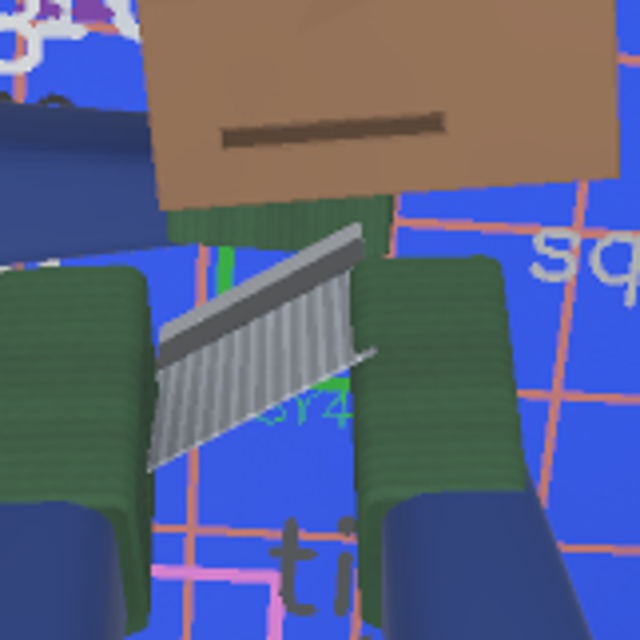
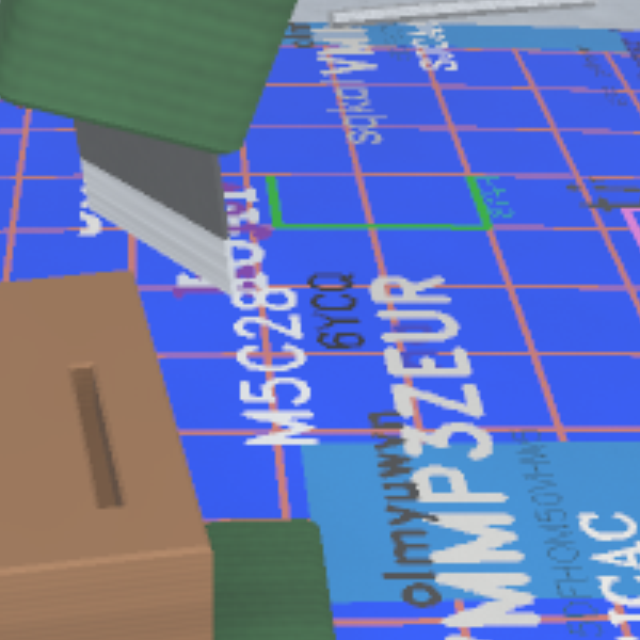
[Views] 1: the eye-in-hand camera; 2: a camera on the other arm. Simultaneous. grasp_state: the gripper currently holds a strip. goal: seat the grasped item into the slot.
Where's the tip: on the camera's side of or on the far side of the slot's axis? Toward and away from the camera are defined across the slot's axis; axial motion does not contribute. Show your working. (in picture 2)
Picture 2: tip at [159, 248], slot at [95, 430]
Picture 1: tip at [260, 276], slot at [333, 132]
Let g be the gap along the axis, d the offset away from picture 2's camera, and s the offset to the right in picture 2
s ≈ 4.9 mm
In picture 2 it looks 11.7 mm out along the axis: 0.82 g + 0.57 d - 0.01 s = 11.7
In picture 1 it looks -5.9 mm across the axis (right is positive): 1.0 d - 0.08 s = -5.9
Solving: g = 18.2 mm, d = -5.5 mm
=> camera's side

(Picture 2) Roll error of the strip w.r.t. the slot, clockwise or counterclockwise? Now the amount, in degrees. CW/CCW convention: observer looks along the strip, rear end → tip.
25° counterclockwise

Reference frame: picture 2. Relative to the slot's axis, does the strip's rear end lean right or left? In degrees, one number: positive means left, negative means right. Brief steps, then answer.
Tip at [159, 248]
10 mm back along its center line: [136, 111]
If it were straight, that would be at [156, 109]
The difference has a component of 19.3 px left
At about 16.09 px/mm, that's 19.3 / 16.09 = 1.2 mm
Its rear end leans asin(1.2 / 10) = 7° that way, so its tip points right
=> +7

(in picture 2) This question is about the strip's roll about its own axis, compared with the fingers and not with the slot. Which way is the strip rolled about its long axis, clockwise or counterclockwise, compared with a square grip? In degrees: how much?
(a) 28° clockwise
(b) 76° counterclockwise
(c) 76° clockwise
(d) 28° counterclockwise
d
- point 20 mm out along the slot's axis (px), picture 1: [337, 229]
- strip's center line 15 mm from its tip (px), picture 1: [258, 343]
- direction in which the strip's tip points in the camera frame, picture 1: [-0.02, -0.32, 0.95]
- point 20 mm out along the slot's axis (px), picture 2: [83, 188]
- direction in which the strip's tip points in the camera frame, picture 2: [0.14, 0.76, 0.63]
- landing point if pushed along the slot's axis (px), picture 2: [164, 472]
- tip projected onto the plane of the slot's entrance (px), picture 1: [263, 184]

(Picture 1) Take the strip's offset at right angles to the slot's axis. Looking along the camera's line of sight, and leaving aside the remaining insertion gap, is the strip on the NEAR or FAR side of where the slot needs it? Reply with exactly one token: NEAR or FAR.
FAR

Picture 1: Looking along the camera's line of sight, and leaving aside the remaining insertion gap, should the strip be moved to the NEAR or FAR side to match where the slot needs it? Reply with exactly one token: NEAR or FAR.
NEAR
